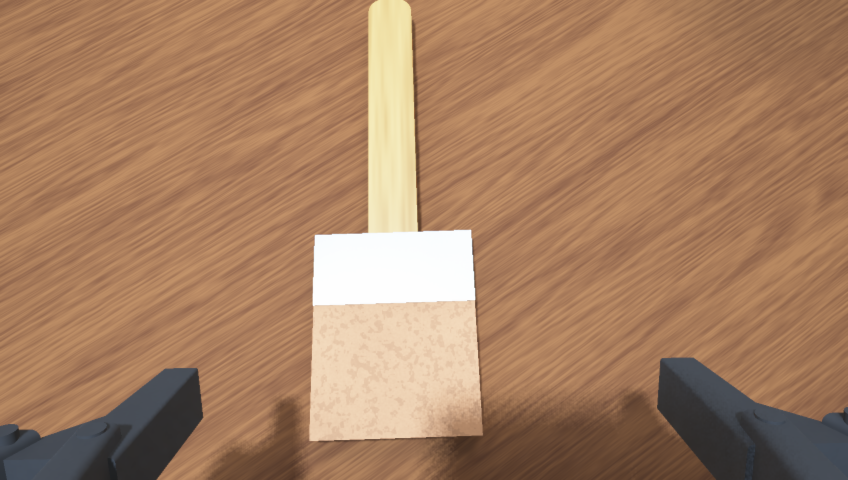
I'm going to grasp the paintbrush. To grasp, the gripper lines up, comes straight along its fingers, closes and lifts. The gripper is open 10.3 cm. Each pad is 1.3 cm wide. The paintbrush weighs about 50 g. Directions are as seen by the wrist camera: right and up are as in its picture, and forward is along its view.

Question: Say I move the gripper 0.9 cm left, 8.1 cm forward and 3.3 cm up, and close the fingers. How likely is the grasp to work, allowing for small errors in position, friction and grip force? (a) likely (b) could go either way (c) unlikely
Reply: a

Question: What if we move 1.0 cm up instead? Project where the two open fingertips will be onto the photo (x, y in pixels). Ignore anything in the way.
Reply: (200, 347) and (658, 338)

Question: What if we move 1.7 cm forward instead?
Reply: (226, 375) and (631, 367)

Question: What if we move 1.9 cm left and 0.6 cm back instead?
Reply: (101, 401) and (582, 391)

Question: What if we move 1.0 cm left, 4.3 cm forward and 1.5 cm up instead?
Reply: (222, 305) and (565, 297)

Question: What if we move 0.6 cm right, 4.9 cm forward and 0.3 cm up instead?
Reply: (280, 342) and (610, 335)

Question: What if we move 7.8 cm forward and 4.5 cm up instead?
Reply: (285, 211) and (569, 205)

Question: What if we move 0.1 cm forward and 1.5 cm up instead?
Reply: (202, 326) and (656, 317)
